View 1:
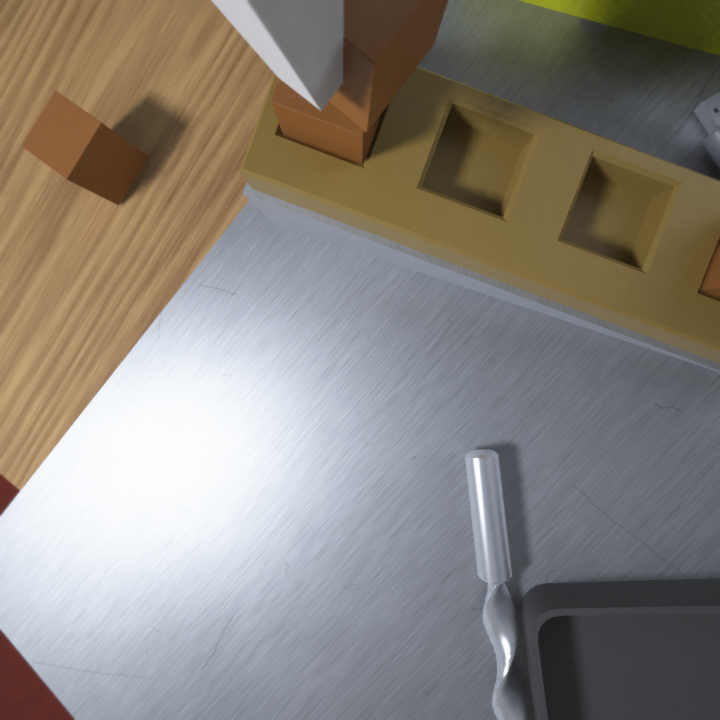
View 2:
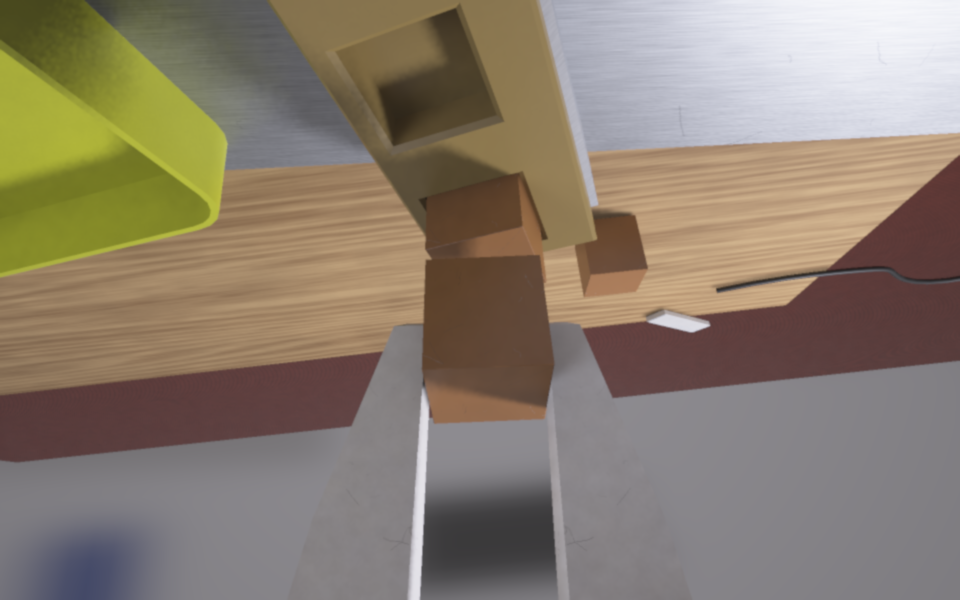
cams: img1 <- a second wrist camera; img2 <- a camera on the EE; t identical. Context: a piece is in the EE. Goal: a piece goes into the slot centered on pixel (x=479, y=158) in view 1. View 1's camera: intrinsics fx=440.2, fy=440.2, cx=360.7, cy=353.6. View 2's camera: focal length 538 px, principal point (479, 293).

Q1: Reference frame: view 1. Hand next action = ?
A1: Tilt the piece's back end 3 deg left, pivoting on its leading end. Roll it 18 deg counterclockwise, as seen from its back end. Move the piece 41.3 mm right and 2.8 mm toward the camera. Then push it straight in.
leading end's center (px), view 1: (357, 52)
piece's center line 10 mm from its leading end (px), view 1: (358, 26)
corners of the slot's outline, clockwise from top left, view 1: (453, 100), (536, 132), (504, 216), (422, 185)
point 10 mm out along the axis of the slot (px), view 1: (487, 145)
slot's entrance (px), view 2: (420, 89)
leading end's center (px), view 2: (483, 291)
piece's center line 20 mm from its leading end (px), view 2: (486, 357)
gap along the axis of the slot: 31.1 mm
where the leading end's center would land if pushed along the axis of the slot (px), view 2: (480, 203)
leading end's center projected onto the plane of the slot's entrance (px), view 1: (358, 115)
